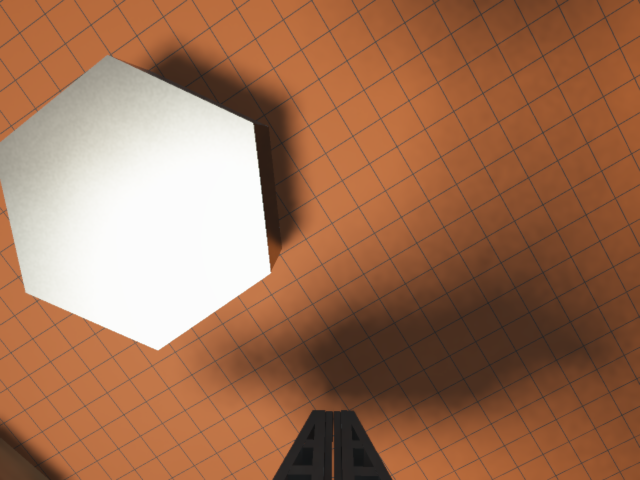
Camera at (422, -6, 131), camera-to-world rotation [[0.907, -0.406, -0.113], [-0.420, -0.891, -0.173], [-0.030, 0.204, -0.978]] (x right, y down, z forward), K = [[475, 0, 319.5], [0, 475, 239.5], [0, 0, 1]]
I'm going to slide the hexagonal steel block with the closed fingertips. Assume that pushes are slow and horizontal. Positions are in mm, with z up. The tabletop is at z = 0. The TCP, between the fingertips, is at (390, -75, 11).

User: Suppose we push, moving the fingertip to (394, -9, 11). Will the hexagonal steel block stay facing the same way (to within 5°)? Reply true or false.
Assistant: false

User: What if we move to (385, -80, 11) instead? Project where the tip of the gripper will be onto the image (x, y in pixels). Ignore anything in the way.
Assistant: (324, 440)
